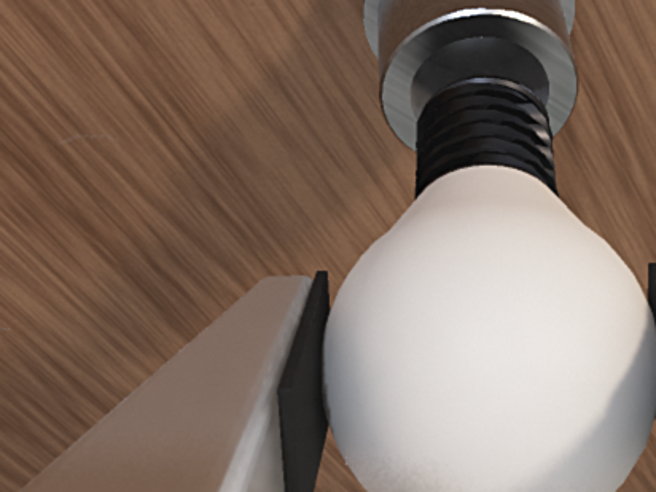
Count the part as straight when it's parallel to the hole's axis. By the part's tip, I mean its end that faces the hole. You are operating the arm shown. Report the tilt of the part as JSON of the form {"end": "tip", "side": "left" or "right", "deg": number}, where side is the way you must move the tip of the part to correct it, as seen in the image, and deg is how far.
{"end": "tip", "side": "left", "deg": 4}

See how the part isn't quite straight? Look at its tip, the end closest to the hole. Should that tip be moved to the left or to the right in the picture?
Left
